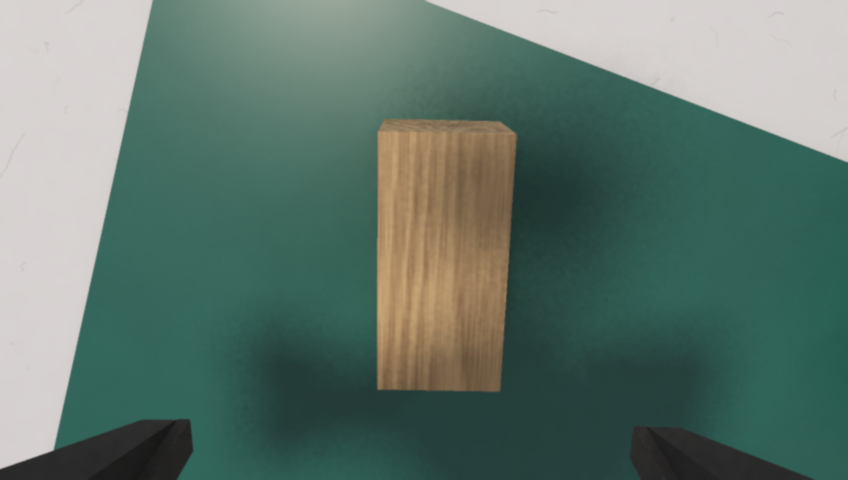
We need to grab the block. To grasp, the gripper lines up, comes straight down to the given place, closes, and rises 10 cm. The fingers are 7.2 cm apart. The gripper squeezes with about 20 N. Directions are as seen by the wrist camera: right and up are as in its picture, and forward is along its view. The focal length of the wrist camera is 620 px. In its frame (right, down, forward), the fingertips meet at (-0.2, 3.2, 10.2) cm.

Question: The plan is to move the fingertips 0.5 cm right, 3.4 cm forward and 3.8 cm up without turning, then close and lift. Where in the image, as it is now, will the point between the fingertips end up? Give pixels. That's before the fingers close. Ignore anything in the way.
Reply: (440, 214)

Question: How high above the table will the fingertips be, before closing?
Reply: 1.4 cm

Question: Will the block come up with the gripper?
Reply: Yes

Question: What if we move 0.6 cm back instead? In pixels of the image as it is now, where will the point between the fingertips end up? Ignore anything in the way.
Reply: (408, 449)
